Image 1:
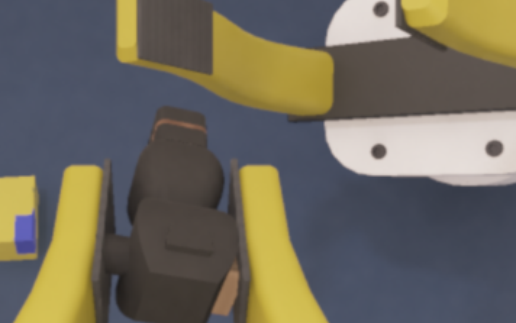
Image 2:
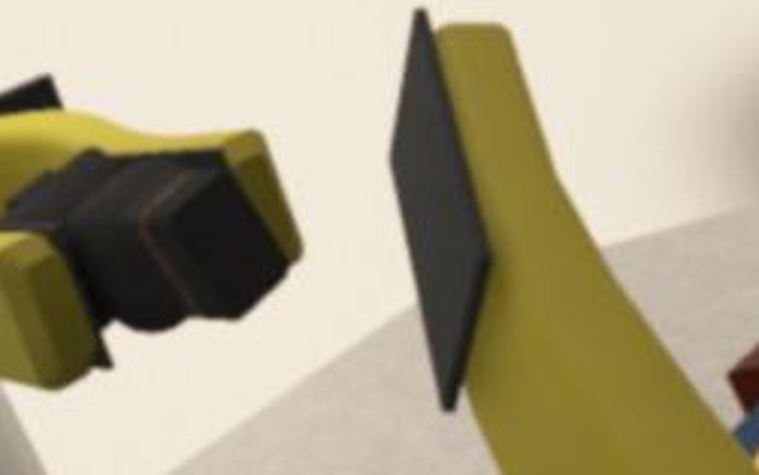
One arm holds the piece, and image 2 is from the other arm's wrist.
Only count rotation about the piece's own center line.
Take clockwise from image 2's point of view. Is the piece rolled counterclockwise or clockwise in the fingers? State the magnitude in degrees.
Counterclockwise, 14 degrees
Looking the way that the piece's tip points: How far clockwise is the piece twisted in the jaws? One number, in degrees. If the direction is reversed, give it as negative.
14
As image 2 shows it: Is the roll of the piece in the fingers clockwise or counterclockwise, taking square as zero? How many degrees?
Counterclockwise, 14 degrees
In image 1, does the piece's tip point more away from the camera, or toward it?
Away
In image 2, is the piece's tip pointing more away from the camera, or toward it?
Toward
